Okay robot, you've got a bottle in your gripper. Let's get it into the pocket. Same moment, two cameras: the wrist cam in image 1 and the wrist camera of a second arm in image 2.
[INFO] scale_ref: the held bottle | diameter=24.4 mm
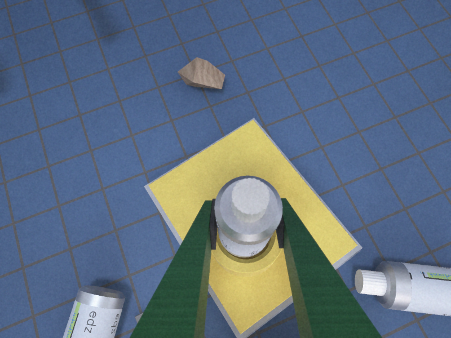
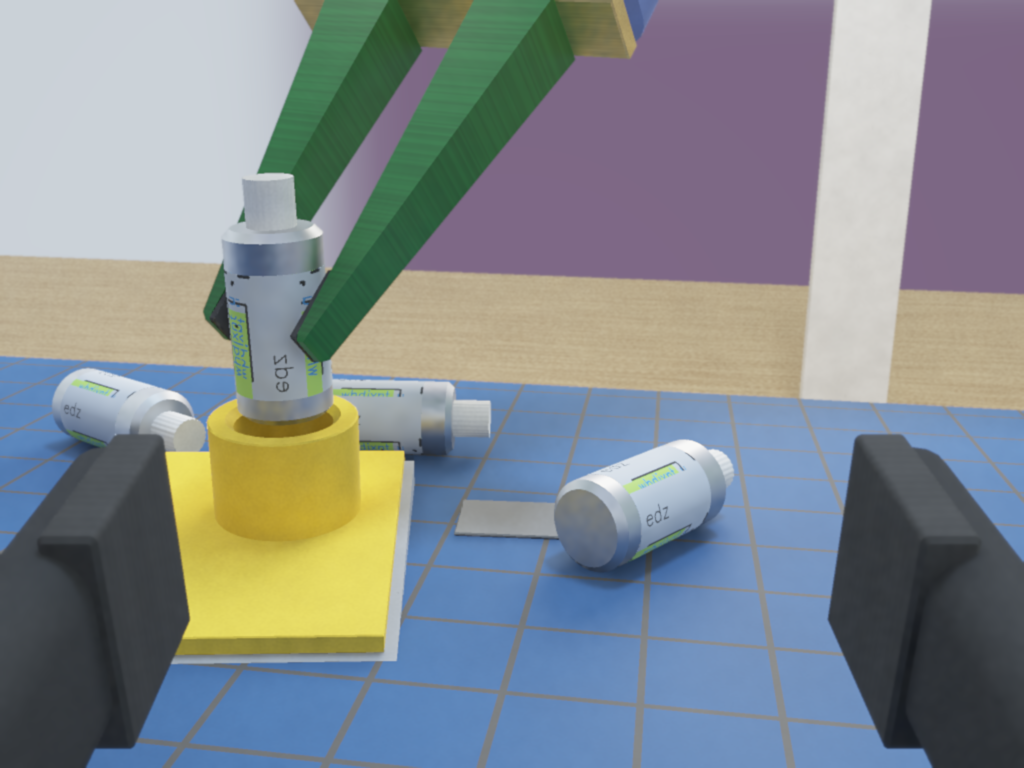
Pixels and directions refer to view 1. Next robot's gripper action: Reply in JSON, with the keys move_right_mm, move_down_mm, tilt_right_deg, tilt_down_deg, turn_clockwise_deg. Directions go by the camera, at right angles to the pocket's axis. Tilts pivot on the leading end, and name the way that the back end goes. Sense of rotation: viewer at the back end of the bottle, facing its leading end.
{"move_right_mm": 0.9, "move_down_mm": -0.3, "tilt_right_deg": -2, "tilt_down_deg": 0, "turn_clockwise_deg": 0}
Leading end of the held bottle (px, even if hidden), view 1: [243, 232]
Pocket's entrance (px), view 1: [245, 232]
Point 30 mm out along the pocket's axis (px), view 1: [246, 217]
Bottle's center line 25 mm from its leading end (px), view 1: [245, 220]
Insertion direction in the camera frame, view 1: [0.05, 0.38, 0.92]
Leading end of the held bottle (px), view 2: [286, 411]
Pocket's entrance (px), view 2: [283, 415]
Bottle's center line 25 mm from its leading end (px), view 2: [279, 318]
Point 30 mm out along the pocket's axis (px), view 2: [276, 304]
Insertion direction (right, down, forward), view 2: [-0.02, 0.94, 0.34]
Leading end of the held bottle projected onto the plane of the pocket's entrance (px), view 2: [286, 416]
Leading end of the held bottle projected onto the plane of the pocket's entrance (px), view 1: [243, 232]
